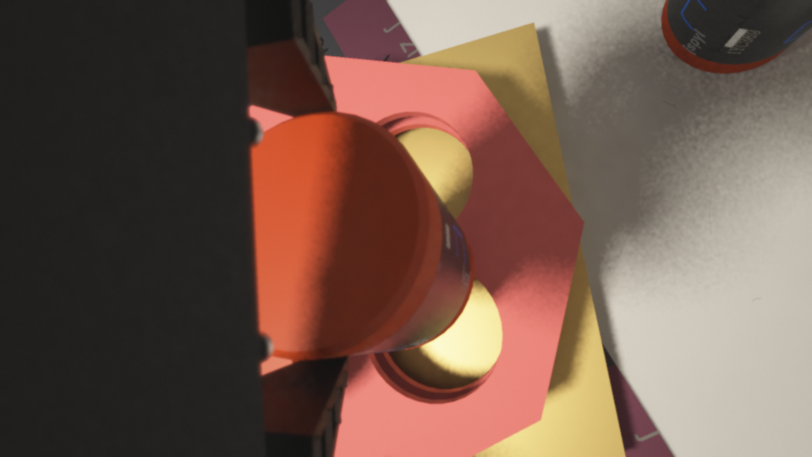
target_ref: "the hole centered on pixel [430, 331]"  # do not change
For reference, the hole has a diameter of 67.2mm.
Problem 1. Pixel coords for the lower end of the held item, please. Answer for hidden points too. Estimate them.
(399, 272)

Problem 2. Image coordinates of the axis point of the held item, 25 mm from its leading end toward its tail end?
(379, 262)

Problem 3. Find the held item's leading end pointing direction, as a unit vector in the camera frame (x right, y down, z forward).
[0.29, 0.22, 0.93]

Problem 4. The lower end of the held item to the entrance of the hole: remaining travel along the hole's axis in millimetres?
Hard to tell when looking along the axis: about 23 to 45 mm. A side view would help.

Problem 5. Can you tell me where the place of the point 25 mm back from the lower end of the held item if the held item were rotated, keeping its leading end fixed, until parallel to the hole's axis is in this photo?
(380, 272)

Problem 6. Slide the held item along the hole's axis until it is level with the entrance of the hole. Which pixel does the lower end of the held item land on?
(415, 271)

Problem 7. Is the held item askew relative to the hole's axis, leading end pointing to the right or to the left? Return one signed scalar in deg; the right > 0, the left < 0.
1

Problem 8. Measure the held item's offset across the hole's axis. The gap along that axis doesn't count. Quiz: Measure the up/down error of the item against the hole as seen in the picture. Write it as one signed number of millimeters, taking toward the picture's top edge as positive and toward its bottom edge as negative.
+28.4 mm

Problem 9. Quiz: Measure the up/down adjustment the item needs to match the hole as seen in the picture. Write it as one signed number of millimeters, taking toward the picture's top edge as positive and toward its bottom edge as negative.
-28.4 mm

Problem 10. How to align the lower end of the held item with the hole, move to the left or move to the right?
right

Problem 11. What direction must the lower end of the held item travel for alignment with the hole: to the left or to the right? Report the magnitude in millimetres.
7.2 mm right

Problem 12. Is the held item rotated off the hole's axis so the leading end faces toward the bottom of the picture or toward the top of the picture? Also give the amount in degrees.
8° down
